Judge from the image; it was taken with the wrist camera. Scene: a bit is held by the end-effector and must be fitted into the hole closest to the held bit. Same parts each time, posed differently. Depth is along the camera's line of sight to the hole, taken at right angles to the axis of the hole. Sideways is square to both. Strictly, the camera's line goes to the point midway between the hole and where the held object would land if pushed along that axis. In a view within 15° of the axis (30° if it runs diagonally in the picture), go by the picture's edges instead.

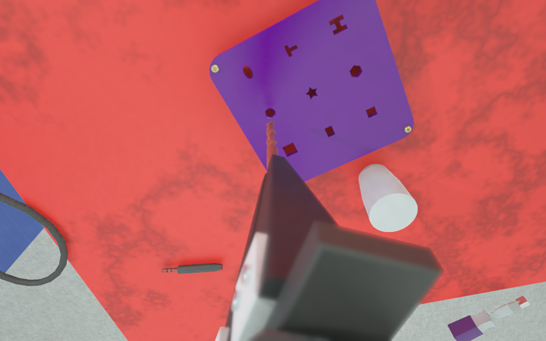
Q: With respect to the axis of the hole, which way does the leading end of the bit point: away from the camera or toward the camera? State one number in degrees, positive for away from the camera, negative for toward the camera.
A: 0
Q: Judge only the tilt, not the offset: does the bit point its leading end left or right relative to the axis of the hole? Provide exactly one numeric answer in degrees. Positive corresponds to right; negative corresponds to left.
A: 0
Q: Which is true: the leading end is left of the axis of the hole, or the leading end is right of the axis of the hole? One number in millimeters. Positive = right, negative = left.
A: 0.0
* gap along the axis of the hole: 16.5 mm

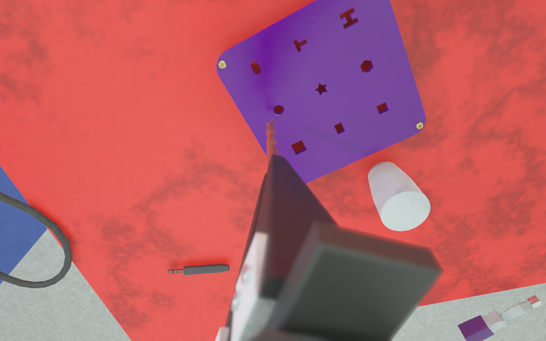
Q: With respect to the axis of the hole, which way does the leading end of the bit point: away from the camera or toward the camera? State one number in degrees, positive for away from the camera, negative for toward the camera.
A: 0
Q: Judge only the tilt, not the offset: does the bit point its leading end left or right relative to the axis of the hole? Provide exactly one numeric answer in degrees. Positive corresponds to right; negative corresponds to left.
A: 0
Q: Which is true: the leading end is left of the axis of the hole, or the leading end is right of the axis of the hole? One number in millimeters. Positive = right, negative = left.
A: -5.4
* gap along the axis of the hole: 12.4 mm

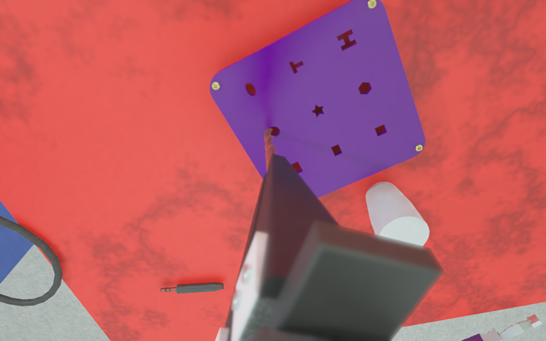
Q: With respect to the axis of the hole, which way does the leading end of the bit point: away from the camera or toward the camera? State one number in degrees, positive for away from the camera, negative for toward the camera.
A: 5
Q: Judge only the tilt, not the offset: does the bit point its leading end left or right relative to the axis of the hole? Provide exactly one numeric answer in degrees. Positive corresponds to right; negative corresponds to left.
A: -2
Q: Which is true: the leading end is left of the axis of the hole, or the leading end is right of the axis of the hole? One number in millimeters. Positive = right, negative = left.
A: -3.5
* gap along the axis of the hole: 0.3 mm

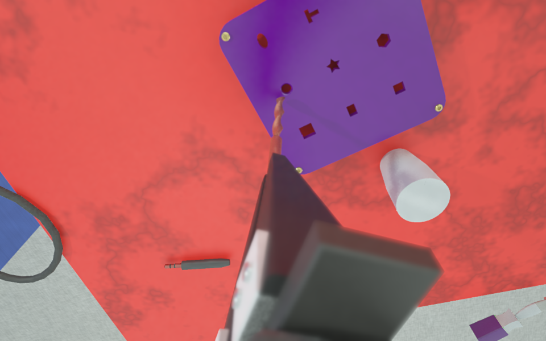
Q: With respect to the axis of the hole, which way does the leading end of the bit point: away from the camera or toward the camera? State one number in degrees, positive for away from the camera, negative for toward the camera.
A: -15
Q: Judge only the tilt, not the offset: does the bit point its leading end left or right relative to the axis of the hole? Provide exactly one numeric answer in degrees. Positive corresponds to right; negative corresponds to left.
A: 8
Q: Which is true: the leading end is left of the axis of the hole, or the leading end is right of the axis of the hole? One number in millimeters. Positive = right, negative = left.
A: -4.1
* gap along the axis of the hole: 3.9 mm

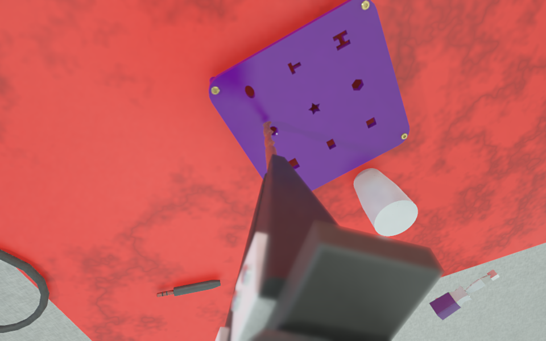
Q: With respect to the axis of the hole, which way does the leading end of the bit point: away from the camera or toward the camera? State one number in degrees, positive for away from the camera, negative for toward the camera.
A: 6
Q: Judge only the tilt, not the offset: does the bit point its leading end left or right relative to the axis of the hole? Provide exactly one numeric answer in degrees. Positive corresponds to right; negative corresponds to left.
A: 6
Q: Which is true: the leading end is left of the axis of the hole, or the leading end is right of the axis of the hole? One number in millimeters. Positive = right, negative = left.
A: -1.2
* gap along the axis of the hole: 3.0 mm

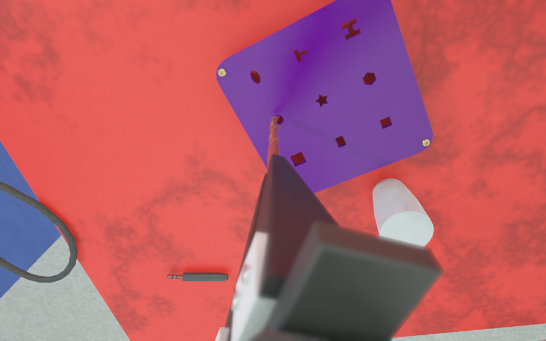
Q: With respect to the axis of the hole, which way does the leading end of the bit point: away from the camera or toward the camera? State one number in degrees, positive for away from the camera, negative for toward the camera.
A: -4
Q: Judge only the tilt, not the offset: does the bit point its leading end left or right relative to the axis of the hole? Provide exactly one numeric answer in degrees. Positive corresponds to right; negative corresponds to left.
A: -4
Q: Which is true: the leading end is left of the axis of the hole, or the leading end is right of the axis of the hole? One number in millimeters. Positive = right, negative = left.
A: -2.1
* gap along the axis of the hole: 6.5 mm

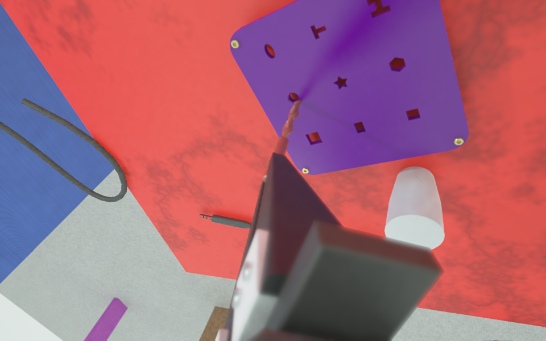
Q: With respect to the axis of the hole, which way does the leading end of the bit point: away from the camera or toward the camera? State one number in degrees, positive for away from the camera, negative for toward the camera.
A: 0
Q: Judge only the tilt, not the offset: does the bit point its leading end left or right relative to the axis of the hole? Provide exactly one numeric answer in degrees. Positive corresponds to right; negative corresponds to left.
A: -3
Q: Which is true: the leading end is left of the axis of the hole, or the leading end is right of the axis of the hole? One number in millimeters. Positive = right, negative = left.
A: 3.7
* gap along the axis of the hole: 2.1 mm

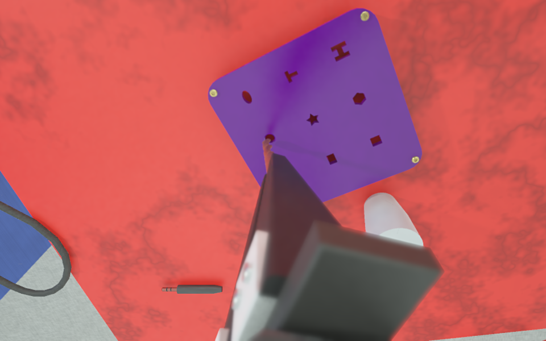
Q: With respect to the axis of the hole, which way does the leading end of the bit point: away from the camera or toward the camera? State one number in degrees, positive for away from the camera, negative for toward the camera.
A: 11
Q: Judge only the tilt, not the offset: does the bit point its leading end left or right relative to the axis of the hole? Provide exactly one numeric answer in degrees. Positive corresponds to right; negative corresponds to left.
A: -5
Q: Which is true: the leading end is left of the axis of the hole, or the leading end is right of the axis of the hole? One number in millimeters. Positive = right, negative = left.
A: -1.8
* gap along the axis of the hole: 4.1 mm
